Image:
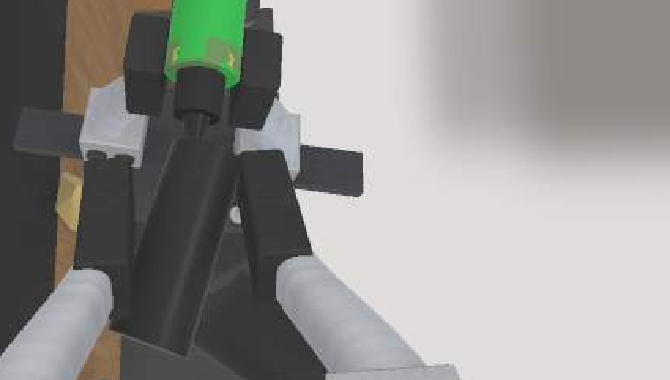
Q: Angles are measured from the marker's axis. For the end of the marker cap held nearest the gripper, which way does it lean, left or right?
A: left

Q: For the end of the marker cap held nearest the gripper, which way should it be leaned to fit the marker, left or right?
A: right

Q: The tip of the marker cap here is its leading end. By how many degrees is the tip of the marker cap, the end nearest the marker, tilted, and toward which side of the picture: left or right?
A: 11° to the right

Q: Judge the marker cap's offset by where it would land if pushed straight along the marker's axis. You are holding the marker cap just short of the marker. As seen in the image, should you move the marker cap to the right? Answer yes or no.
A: No

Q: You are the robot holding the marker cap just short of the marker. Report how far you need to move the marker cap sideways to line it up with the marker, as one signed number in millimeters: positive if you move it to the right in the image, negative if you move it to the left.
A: -3.1 mm

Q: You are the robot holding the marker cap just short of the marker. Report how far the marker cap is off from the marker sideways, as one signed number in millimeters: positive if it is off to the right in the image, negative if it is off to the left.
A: +3.1 mm
